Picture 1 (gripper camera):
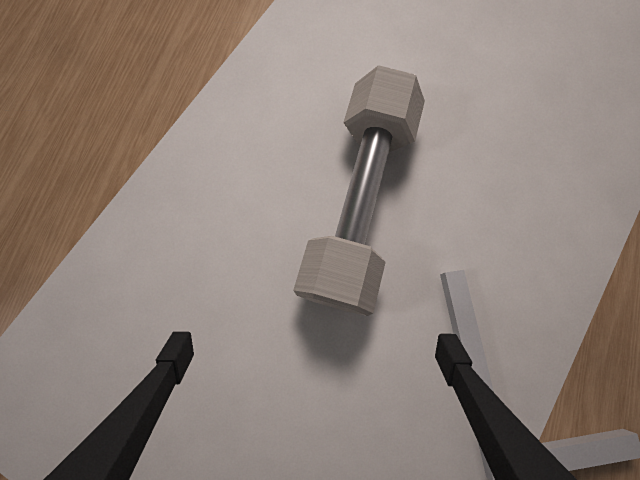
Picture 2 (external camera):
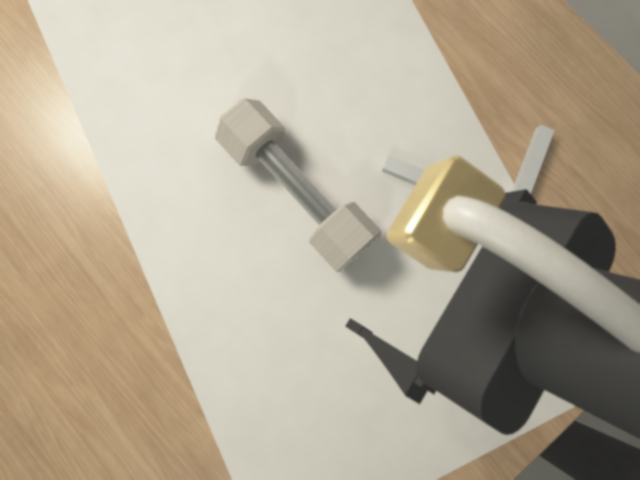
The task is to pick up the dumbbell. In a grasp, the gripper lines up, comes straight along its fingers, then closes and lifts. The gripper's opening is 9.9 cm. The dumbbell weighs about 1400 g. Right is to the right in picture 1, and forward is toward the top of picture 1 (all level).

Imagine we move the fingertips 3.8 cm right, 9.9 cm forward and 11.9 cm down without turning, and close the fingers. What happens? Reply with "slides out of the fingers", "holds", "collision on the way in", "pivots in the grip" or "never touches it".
pivots in the grip
